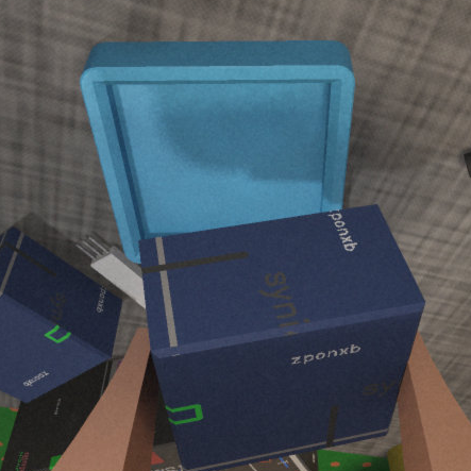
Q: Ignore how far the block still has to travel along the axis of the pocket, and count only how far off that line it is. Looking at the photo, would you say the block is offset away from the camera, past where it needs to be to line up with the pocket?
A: No

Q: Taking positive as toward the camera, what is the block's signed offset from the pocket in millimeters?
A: +5 mm

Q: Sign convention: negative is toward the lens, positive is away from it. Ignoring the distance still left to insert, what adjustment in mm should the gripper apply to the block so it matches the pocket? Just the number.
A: 5

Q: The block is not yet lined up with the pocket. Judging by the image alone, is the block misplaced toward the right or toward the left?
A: Toward the right

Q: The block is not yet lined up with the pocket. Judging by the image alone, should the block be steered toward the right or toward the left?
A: Toward the left

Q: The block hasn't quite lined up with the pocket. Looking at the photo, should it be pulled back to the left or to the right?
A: It should be pulled back to the left.

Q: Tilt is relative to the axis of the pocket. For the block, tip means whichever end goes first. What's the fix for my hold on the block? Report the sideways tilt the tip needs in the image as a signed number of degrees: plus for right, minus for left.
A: 12°
